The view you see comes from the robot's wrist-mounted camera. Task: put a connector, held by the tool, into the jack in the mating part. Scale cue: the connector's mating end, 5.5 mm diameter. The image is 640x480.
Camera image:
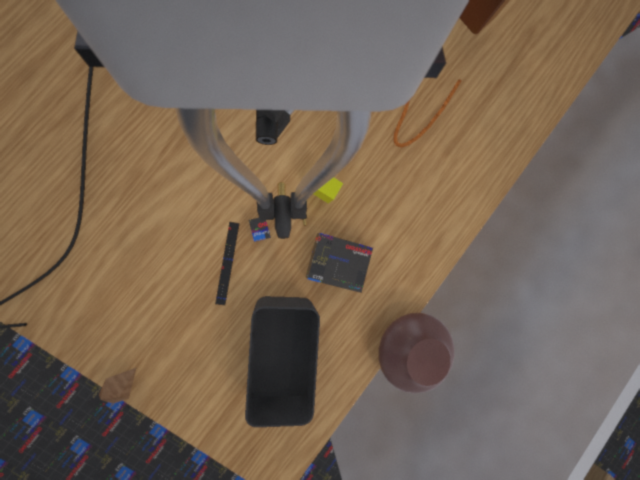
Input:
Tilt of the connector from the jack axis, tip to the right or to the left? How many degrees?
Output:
Left, 3°
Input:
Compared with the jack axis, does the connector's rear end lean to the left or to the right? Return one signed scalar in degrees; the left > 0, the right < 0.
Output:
-3
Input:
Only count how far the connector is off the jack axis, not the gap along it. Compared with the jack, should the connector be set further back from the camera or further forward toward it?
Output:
Further forward
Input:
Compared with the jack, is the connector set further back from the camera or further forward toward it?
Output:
Further back
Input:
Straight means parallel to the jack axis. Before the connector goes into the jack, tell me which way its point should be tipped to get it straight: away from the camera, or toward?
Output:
Toward
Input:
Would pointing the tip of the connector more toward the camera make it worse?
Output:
No
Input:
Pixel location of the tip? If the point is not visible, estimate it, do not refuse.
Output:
[281, 183]
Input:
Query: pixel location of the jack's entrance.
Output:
[266, 140]
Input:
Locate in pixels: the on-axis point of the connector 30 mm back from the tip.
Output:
[283, 224]
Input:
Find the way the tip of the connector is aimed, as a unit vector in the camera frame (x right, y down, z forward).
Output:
[-0.06, -0.98, 0.17]
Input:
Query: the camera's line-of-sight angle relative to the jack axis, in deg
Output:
67°
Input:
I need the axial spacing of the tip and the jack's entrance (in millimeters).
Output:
25.7 mm
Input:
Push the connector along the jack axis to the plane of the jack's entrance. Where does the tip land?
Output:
[281, 146]
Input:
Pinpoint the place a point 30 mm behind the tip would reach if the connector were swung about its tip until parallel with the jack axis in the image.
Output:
[280, 225]
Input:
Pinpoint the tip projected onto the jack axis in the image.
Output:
[265, 178]
